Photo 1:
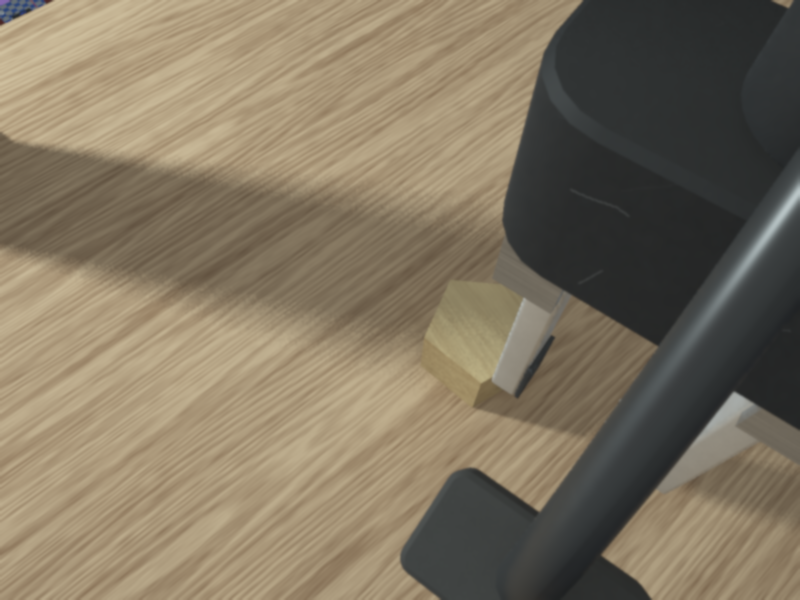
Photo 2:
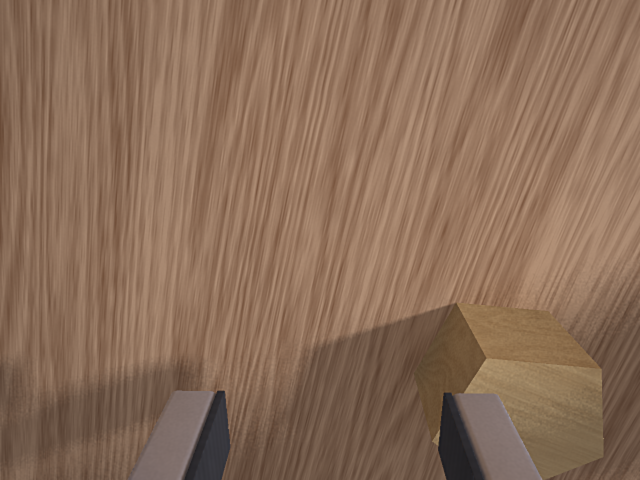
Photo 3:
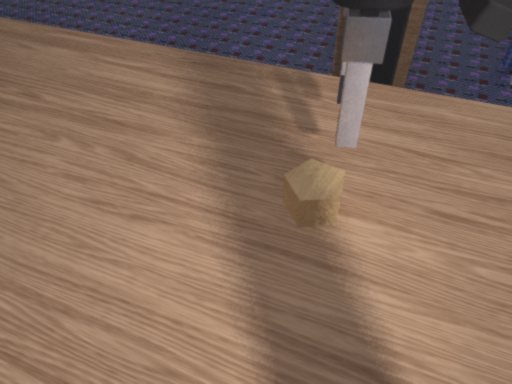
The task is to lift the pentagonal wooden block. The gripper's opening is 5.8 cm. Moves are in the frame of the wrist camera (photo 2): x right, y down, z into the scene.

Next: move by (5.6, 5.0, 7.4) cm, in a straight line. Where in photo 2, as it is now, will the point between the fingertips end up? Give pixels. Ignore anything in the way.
(456, 466)

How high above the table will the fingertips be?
0.8 cm

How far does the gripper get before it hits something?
About 4.9 cm

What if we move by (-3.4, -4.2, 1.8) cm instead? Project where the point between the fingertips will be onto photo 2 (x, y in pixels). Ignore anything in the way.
(223, 263)

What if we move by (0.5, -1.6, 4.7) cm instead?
(342, 327)

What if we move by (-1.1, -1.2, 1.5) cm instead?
(296, 361)
